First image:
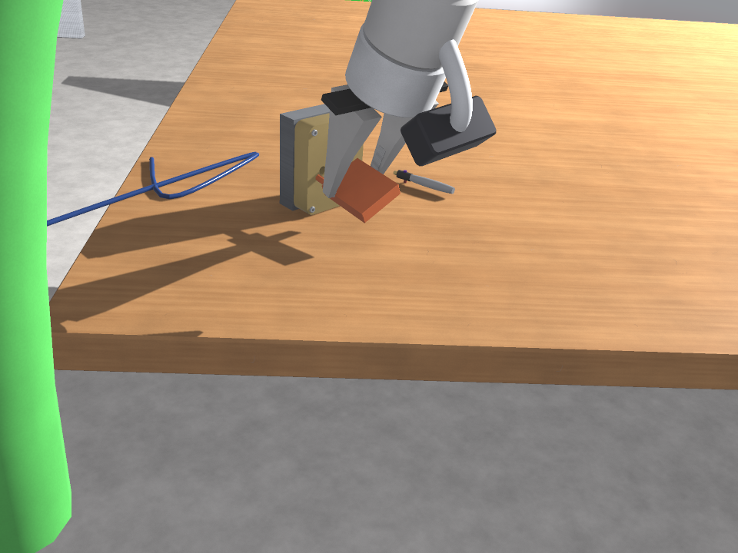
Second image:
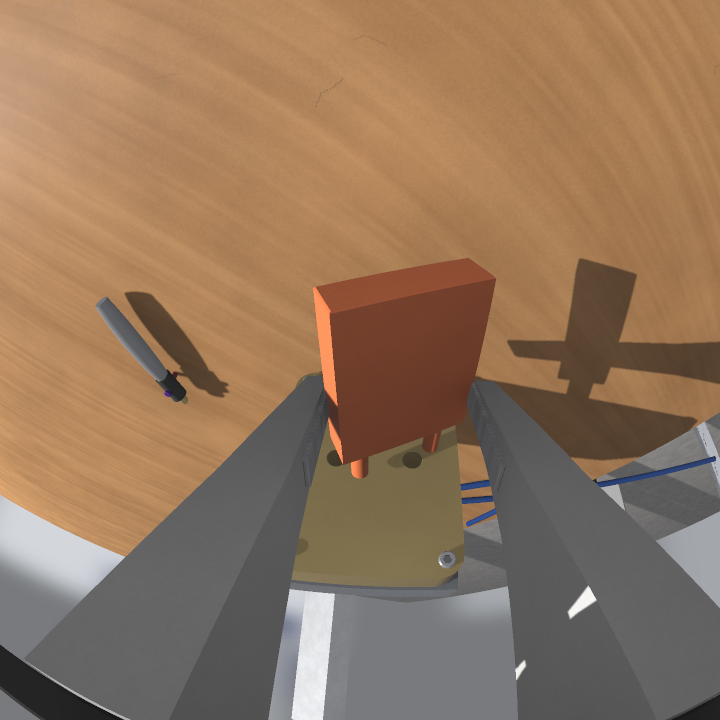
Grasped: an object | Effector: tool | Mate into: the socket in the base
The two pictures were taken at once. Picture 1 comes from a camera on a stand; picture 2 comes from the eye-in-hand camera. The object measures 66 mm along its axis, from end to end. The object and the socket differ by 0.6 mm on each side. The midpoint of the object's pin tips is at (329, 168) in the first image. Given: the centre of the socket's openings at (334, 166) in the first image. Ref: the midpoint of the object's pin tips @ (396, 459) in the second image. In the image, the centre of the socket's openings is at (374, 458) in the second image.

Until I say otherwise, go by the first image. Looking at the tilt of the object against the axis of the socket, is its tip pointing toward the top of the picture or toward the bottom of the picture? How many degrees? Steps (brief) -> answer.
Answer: Tip at (329, 168)
50 mm back along its center line: (368, 194)
If it were straight, that would be at (370, 188)
The difference has a component of 6.5 px toward the bottom of the picture
At about 1.26 px/mm, that's 6.5 / 1.26 = 5.2 mm
Its rear end leans asin(5.2 / 50) = 6° that way, so its tip points toward the top of the picture
Answer: 6° up
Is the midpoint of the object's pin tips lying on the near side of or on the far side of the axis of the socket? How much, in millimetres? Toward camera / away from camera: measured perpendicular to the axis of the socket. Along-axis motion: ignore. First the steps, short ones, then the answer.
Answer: The first image: tip at (329, 168), socket at (334, 166)
The second image: tip at (396, 459), socket at (374, 458)
Let g be the gap along the axis, d the offset away from the first image's camera, and s the offset downward in the first image
s ≈ 2.9 mm
In the first image it looks -3.4 mm out along the axis: 0.73 g + 0.69 d = -3.4
In the second image it looks 7.2 mm across the axis (right is positive): -0.8 d + 0.59 s = 7.2
Solving: g = 1.8 mm, d = -6.9 mm
Answer: 6.9 mm to the near side
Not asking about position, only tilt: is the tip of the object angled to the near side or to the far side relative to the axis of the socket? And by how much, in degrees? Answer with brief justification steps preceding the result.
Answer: If it were straight, the object would be seen about 46° from end-on
It's seen about 49° from end-on
Its rear end leans 49 - 46 = 3° to the far side, so its tip points to the near side
Answer: 3° to the near side
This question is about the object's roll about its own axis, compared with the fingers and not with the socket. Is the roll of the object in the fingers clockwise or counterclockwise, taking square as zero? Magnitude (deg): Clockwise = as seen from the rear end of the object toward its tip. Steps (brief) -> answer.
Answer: Across its tip, its midline runs from (315, 179) to (342, 157)
Square in the fingers, that would run from (314, 172) to (343, 164)
So it's rolled about 26° counterclockwise
Answer: 26° counterclockwise
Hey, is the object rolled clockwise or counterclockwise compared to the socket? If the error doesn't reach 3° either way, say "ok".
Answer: Counterclockwise
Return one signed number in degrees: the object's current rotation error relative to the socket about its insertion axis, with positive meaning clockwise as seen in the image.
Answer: -26
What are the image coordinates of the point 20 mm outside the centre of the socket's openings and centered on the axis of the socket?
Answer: (350, 174)
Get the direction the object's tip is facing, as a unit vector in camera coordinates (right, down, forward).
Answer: [-0.66, -0.50, 0.56]
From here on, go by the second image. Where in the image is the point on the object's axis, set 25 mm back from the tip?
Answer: (400, 409)
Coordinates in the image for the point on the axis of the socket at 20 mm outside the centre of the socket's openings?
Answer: (373, 426)
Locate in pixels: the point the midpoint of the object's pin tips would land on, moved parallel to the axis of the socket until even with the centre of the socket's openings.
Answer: (395, 462)
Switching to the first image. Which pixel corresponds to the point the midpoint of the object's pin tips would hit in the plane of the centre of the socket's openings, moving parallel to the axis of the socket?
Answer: (327, 167)
